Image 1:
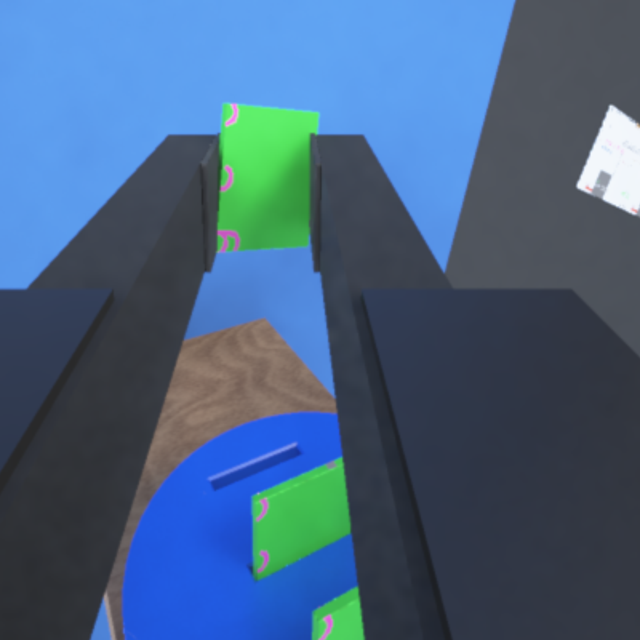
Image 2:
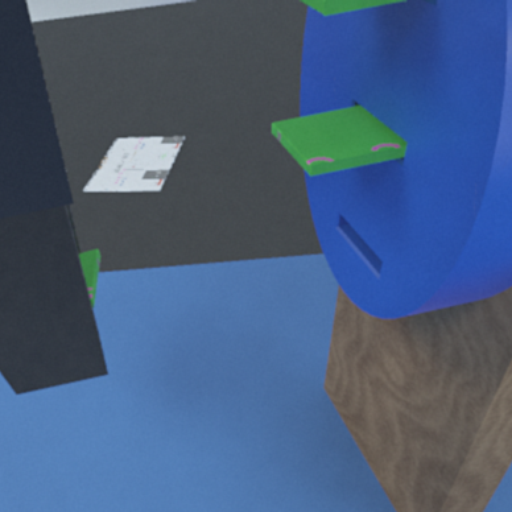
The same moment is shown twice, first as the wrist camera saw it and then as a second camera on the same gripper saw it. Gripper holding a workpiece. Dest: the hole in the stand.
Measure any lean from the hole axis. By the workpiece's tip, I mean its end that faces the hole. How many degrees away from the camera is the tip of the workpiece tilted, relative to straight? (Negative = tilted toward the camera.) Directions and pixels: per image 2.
-13°
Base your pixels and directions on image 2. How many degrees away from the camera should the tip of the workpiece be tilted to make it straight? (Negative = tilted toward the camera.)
13°
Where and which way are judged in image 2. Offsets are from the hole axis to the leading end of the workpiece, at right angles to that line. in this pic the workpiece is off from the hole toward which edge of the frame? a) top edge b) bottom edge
a
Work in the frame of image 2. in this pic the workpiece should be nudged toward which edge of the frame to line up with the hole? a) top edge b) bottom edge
b
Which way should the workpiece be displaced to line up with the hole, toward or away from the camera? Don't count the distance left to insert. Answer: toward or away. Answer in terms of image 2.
away
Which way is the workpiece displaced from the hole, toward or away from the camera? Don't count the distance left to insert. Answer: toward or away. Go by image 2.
toward
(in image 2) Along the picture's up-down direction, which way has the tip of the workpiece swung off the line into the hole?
Upward
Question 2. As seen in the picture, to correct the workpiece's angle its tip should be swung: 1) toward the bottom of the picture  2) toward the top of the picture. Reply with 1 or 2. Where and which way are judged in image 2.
1
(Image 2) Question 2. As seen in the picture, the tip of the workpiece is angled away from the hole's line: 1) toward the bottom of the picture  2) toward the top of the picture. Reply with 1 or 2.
2
